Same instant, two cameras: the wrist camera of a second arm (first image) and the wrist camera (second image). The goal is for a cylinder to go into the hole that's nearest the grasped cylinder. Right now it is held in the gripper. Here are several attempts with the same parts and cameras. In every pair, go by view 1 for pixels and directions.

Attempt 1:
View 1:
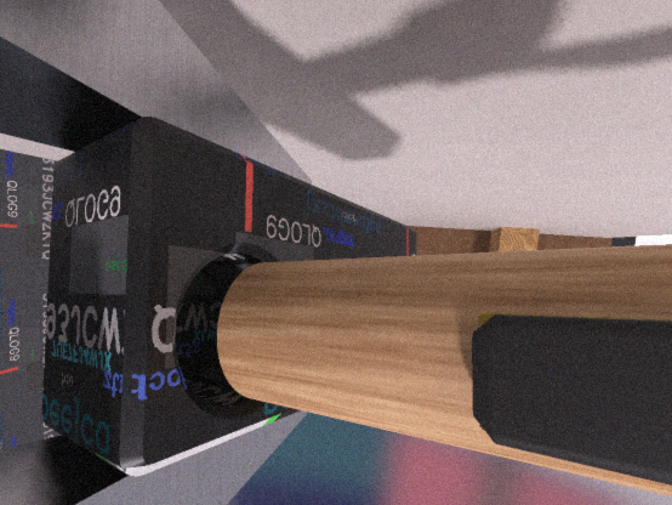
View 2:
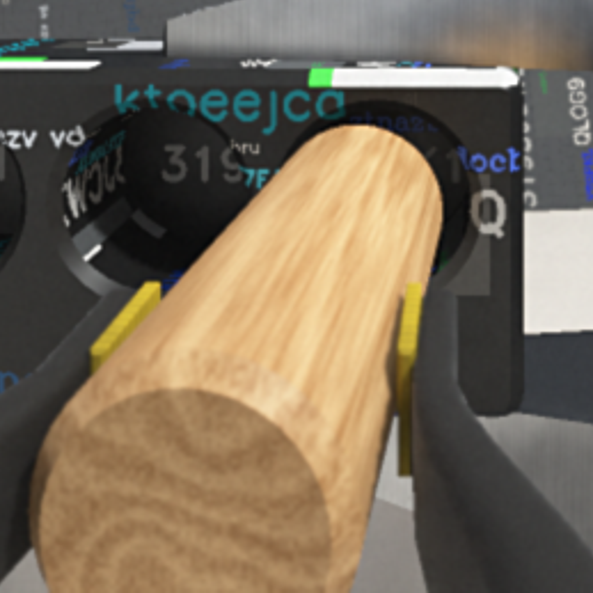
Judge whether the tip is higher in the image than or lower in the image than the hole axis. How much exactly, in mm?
0.3 mm higher
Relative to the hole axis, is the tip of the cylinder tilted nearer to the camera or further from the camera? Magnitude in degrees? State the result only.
3 deg nearer
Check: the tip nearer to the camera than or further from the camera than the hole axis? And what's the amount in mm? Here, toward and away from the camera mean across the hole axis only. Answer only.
2.7 mm further
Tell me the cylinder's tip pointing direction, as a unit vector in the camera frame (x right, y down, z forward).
[-0.83, 0.01, 0.56]

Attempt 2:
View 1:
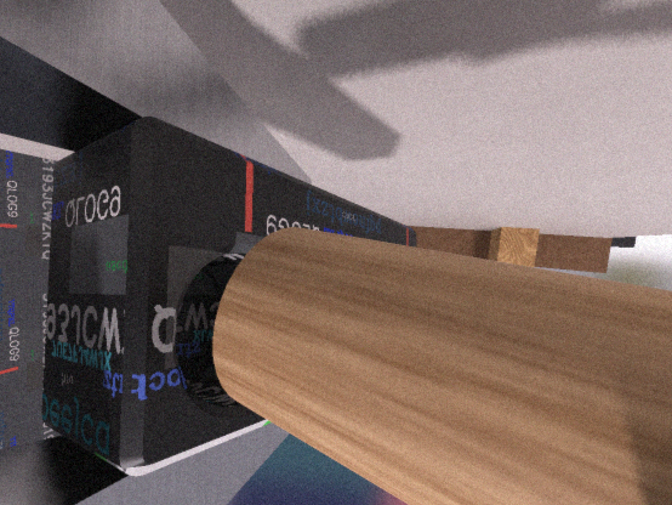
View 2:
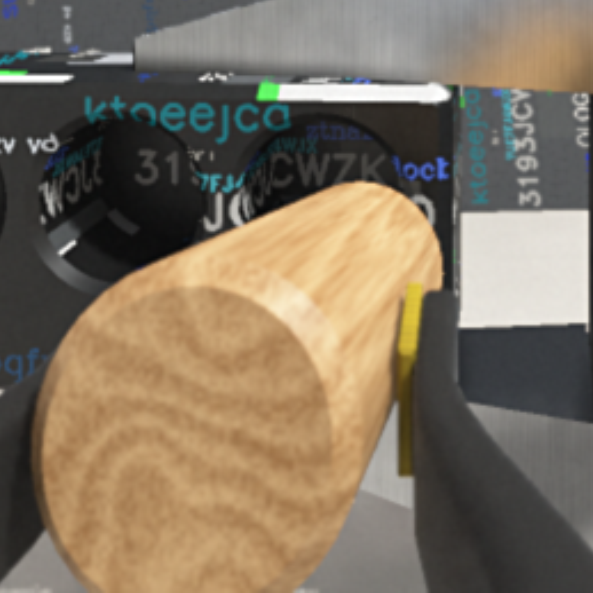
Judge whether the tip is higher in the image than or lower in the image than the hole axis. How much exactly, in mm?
2.9 mm higher
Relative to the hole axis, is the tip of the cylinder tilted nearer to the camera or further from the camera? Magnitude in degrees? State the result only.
2 deg nearer
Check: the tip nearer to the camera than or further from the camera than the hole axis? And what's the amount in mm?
10.4 mm nearer
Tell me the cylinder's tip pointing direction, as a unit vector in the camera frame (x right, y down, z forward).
[-0.78, -0.21, 0.58]

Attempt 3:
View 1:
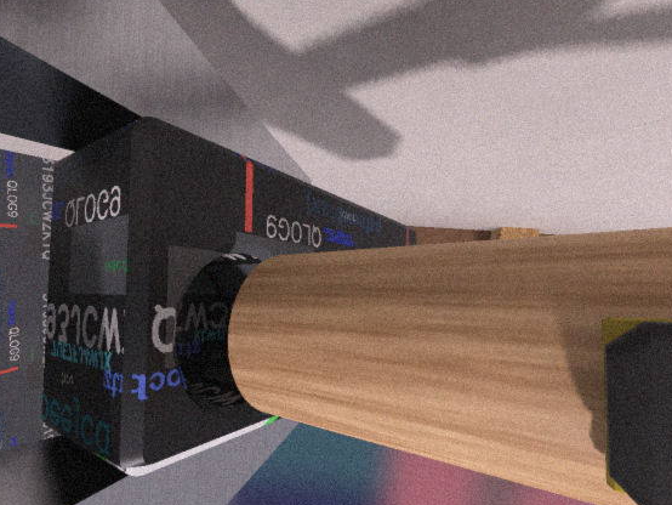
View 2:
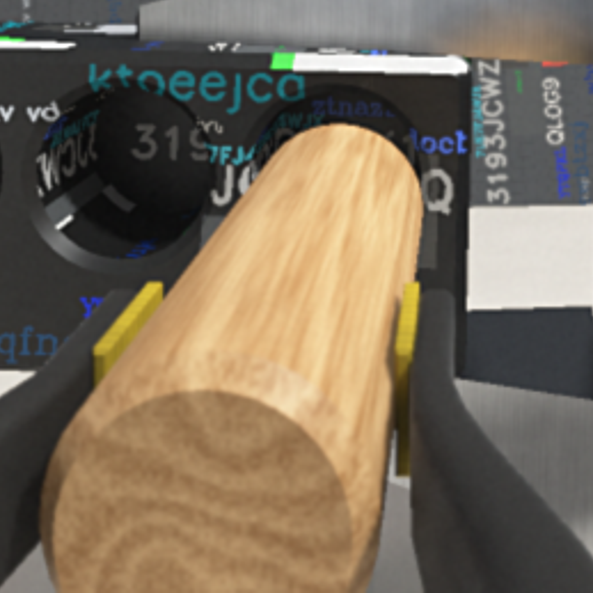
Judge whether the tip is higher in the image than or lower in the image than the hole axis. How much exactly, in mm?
0.0 mm
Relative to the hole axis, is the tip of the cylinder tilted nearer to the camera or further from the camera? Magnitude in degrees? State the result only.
0 deg
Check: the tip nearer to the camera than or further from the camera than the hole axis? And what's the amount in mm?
2.7 mm nearer
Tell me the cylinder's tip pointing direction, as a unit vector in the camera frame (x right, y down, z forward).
[-0.80, 0.02, 0.61]

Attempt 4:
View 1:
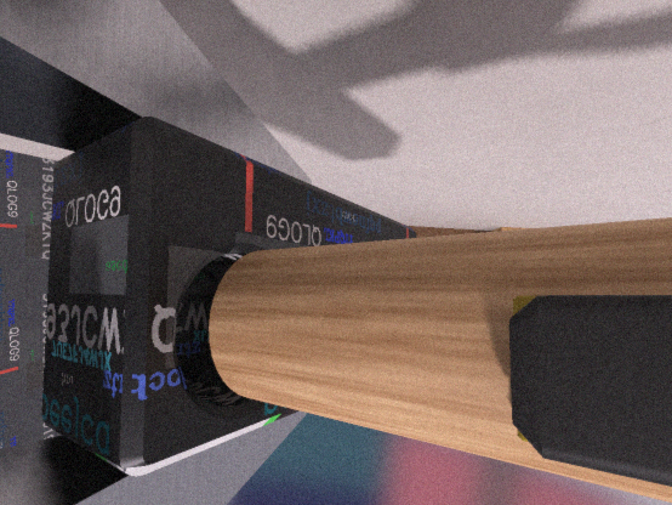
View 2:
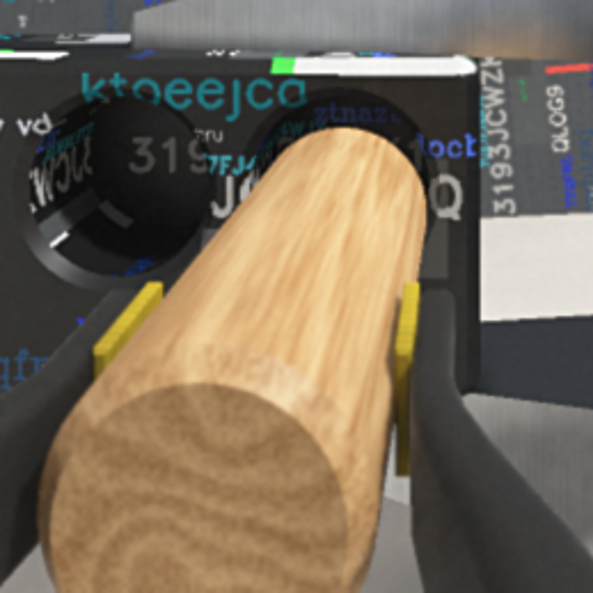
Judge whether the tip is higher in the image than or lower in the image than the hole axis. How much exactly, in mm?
1.4 mm higher
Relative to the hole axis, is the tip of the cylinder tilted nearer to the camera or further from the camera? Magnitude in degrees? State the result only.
1 deg nearer
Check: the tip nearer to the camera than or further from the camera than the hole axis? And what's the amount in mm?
1.8 mm nearer
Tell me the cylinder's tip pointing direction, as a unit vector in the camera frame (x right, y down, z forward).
[-0.80, 0.02, 0.59]

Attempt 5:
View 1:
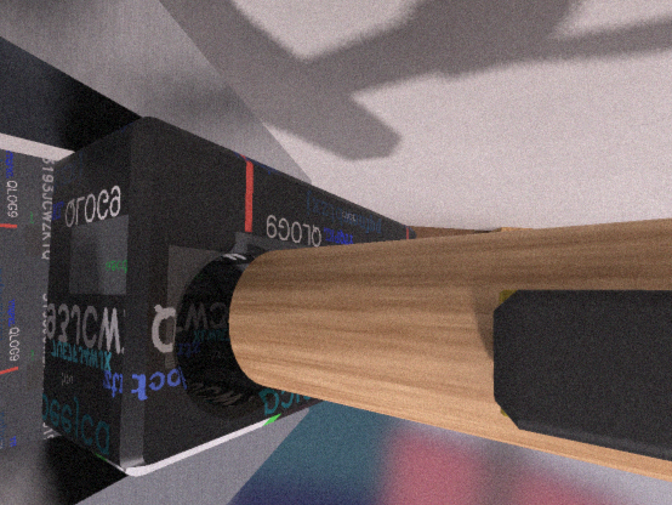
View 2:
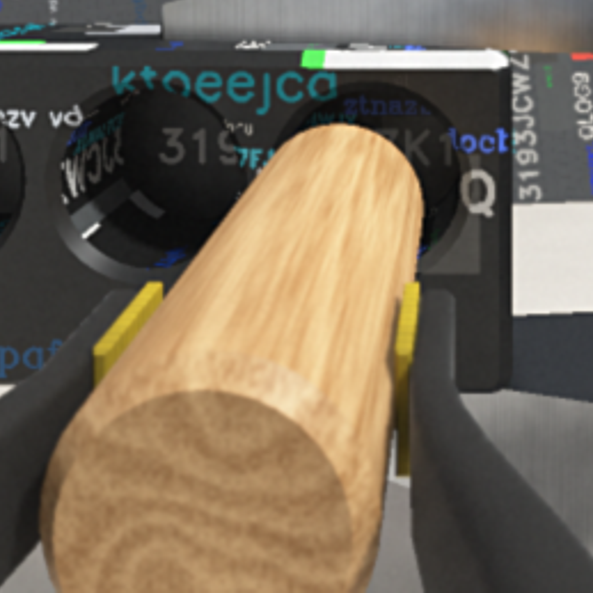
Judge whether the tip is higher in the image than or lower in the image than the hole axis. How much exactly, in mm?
2.8 mm higher
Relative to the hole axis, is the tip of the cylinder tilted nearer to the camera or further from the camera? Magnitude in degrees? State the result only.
2 deg further
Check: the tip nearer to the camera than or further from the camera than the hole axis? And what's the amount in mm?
4.0 mm further
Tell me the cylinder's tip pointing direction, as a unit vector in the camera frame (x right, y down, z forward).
[-0.78, 0.02, 0.63]

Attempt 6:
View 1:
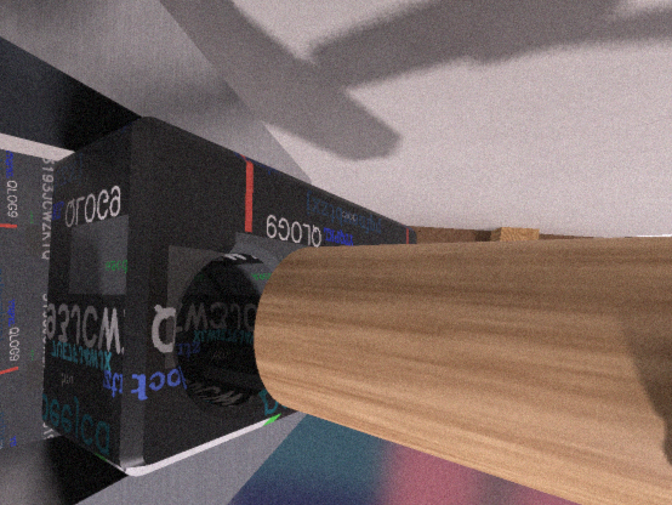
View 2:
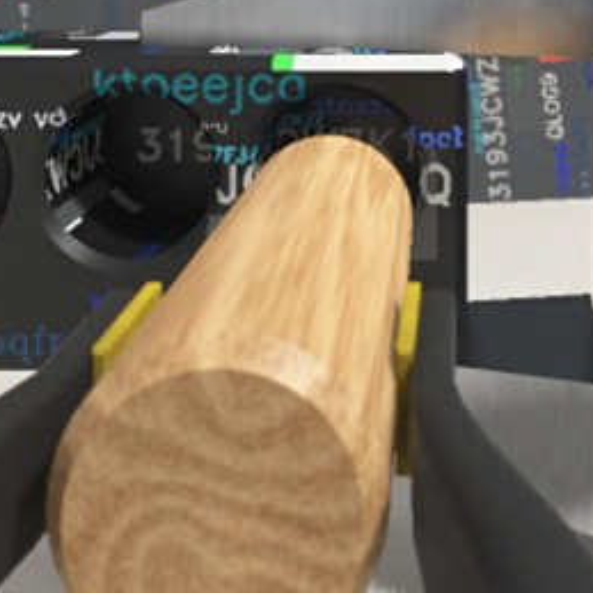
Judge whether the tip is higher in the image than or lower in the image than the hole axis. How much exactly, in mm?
1.5 mm higher
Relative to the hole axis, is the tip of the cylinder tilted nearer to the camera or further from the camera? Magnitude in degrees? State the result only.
2 deg further
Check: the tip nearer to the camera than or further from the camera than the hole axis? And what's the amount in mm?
1.4 mm nearer
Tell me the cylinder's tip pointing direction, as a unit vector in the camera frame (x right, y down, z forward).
[-0.78, -0.02, 0.63]
